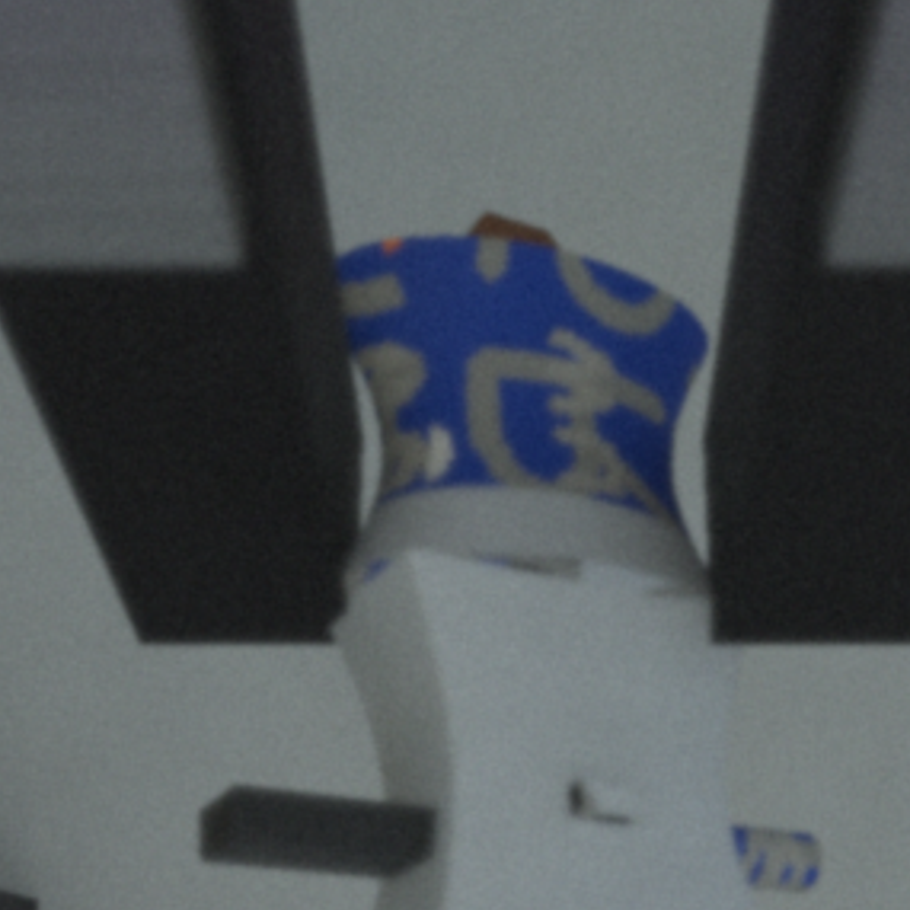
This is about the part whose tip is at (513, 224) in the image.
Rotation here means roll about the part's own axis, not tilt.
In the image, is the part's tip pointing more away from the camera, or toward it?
Away

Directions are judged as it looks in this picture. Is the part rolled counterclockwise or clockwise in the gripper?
Clockwise

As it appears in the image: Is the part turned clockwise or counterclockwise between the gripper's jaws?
Clockwise
